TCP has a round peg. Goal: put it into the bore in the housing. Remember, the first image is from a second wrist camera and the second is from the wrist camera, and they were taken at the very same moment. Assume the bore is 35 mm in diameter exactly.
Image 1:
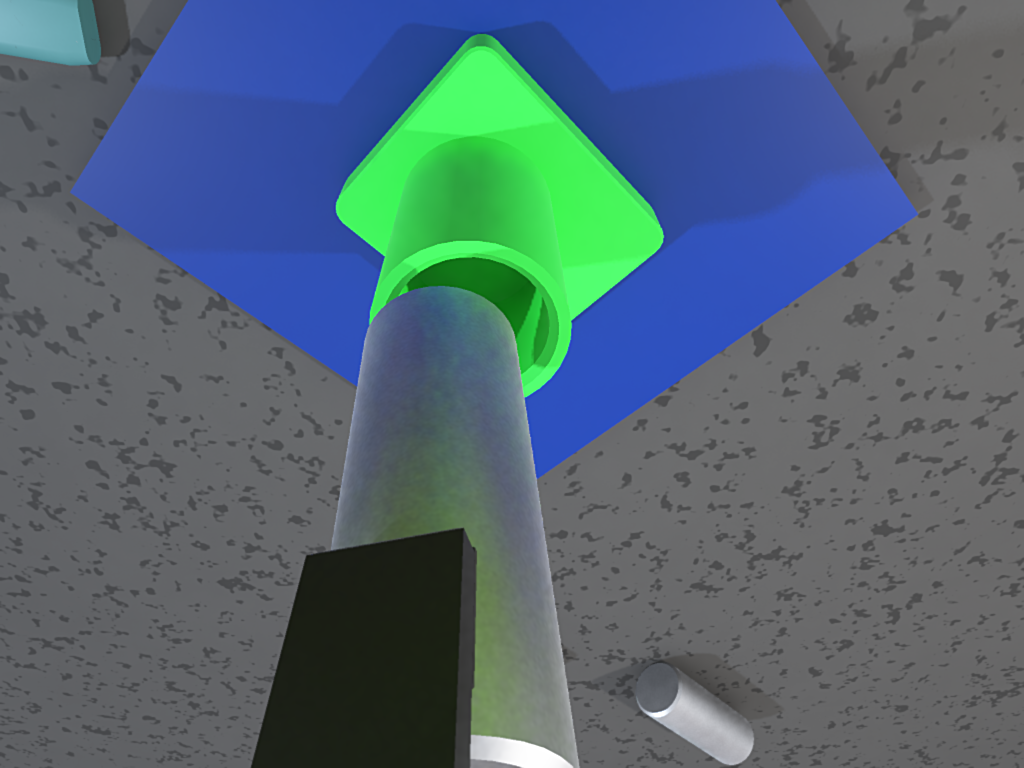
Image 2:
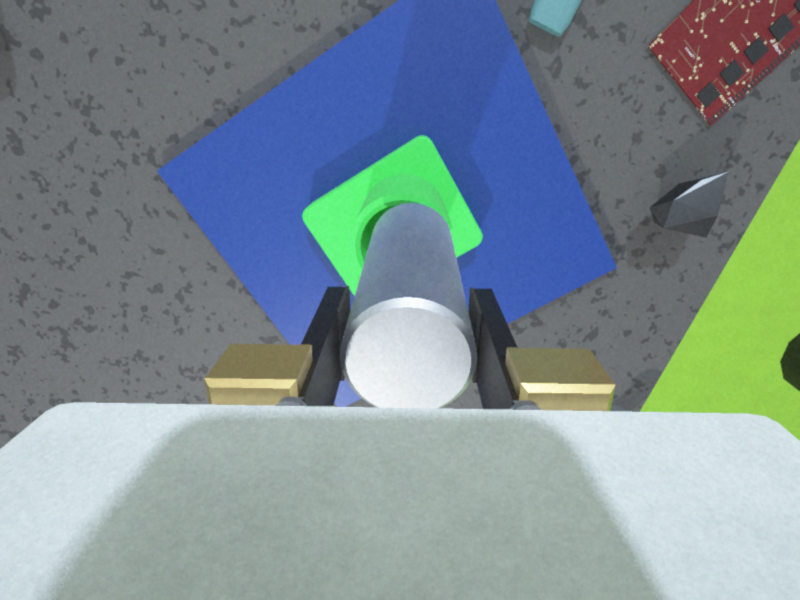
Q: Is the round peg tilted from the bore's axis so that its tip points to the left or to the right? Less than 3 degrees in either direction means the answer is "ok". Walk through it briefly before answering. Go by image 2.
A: Tip at (411, 241)
50 mm back along its center line: (410, 294)
If it were straight, that would be at (412, 285)
The difference has a component of 2.0 px to the left
At about 3.41 px/mm, that's 2.0 / 3.41 = 0.6 mm
Its tail end leans asin(0.6 / 50) = 1° that way, so its tip points to the right
=> ok

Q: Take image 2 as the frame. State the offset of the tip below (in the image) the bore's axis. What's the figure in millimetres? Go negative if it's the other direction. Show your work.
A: Tip at (411, 241), bore at (402, 247)
Gap along the axis ≈ 9.2 mm
Pushed straight in, it lands at (411, 235)
Its miss has a component of 12.0 px toward the top of the picture
Scale that way ≈ 2.38 px/mm
Offset = 12.0 / 2.38 = 5.0 mm
=> -5.0

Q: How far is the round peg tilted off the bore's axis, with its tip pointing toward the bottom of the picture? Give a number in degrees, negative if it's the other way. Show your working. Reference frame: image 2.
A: Tip at (411, 241)
50 mm back along its center line: (410, 294)
If it were straight, that would be at (412, 285)
The difference has a component of 9.0 px toward the bottom of the picture
At about 3.19 px/mm, that's 9.0 / 3.19 = 2.8 mm
Its tail end leans asin(2.8 / 50) = 3° that way, so its tip points toward the top of the picture
=> -3

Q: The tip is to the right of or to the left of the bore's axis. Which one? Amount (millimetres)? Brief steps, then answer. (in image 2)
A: Tip at (411, 241), bore at (402, 247)
Gap along the axis ≈ 9.2 mm
Pushed straight in, it lands at (411, 235)
Its miss has a component of 9.2 px to the right
Scale that way ≈ 2.44 px/mm
Offset = 9.2 / 2.44 = 3.8 mm
=> Right, 3.8 mm
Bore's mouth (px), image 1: (470, 332)
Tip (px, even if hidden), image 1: (441, 348)
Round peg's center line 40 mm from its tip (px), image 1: (440, 490)
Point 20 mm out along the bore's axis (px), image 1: (468, 389)
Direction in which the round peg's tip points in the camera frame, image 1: [-0.07, -0.62, 0.78]
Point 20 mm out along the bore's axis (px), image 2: (401, 262)
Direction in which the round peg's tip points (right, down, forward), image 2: [0.03, -0.43, 0.90]
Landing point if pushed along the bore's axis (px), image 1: (443, 323)

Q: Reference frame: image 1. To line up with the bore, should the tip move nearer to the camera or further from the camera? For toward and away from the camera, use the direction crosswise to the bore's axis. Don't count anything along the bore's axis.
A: Further

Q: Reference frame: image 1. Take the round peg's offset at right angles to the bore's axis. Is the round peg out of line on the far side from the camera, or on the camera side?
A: On the camera side, 1.8 mm.
